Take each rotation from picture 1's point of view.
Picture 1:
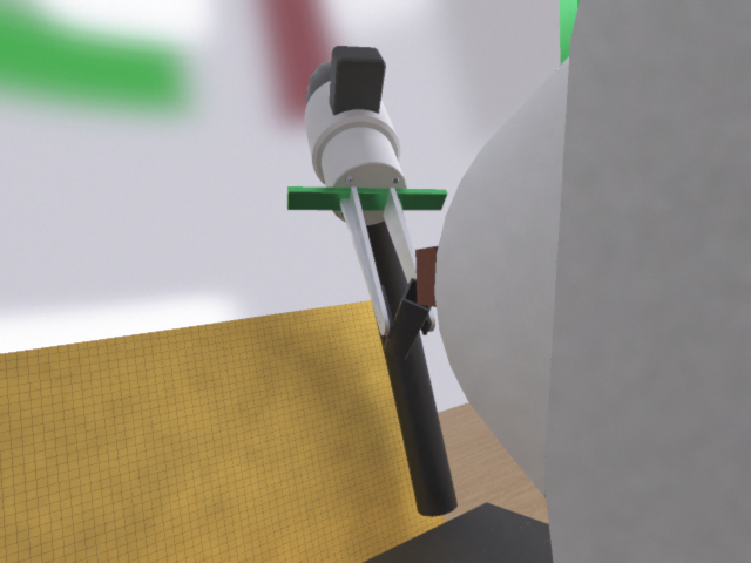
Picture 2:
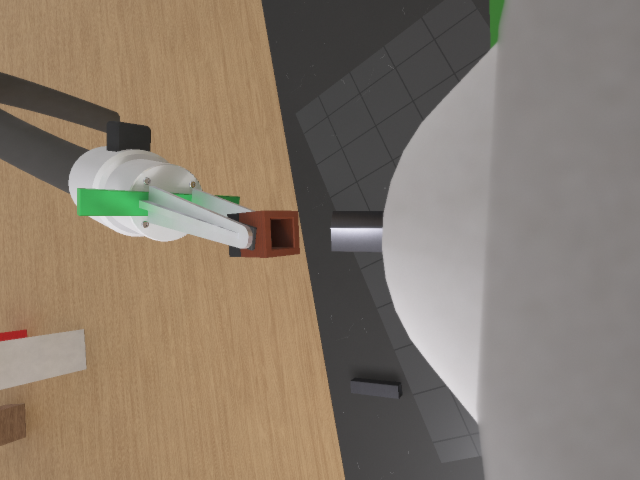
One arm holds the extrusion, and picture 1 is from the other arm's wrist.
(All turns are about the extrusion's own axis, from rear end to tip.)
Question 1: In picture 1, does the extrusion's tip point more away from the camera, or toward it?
toward

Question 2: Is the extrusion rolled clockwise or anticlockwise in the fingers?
clockwise
